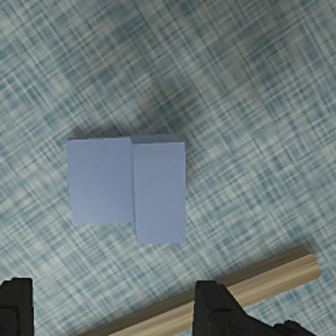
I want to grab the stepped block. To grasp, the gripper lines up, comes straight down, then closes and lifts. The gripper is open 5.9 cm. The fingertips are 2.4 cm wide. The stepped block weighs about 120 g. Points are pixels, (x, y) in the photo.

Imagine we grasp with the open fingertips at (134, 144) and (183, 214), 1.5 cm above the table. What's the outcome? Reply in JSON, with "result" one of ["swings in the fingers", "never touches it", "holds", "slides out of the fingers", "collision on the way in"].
{"result": "collision on the way in"}
